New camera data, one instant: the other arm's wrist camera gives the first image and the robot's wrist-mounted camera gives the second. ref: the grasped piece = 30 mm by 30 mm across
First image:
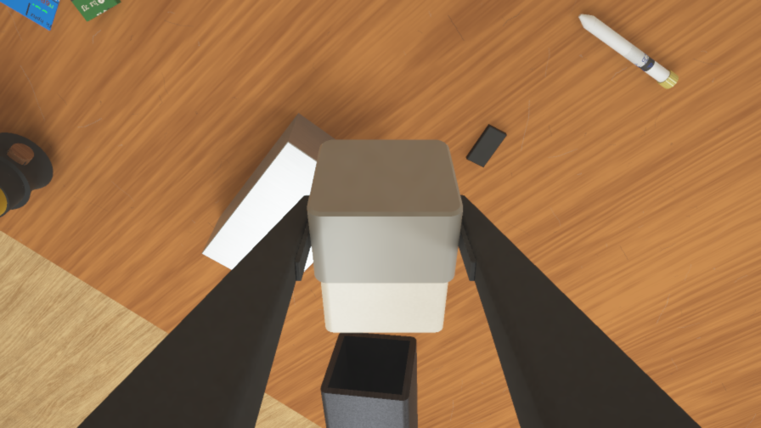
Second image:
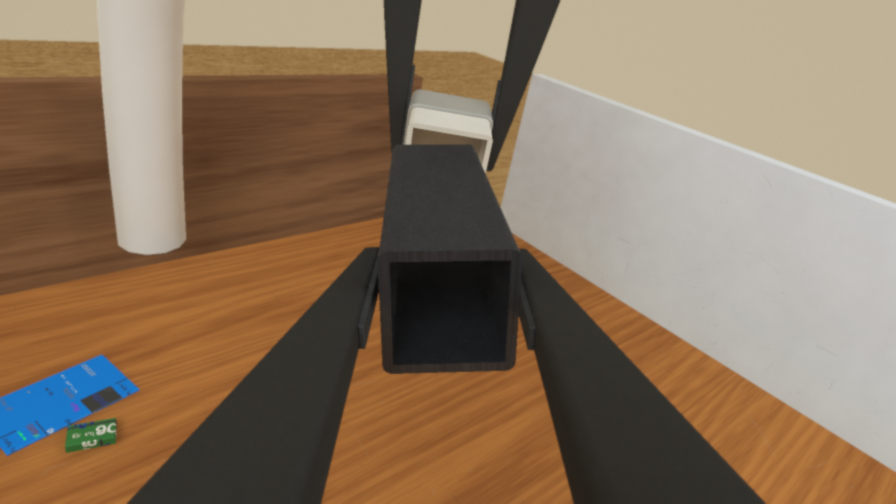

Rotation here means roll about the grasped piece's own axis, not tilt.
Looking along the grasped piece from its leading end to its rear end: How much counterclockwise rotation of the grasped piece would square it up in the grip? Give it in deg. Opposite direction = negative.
+0.2
